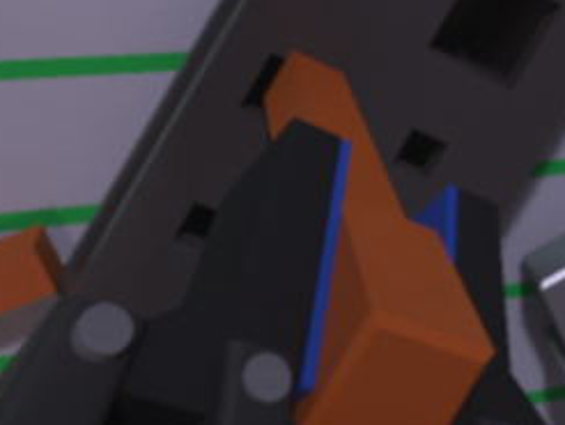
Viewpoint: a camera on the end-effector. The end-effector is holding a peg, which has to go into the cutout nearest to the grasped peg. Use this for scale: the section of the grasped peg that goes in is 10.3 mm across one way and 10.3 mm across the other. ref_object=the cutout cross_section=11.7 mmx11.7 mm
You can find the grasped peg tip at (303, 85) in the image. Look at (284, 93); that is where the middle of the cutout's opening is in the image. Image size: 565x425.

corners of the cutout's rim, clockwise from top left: (271, 52), (329, 79), (297, 133), (238, 107)
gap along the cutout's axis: 0 mm
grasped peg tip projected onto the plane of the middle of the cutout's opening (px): (303, 85)
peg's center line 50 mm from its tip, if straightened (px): (337, 209)
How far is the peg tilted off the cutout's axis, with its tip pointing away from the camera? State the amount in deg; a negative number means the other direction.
-0.5
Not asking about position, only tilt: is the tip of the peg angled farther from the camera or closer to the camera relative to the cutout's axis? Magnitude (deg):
closer, 0.5°
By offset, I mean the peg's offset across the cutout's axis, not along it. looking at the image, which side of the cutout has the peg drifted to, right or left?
right
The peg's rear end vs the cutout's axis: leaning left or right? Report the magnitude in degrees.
right, 0.7°
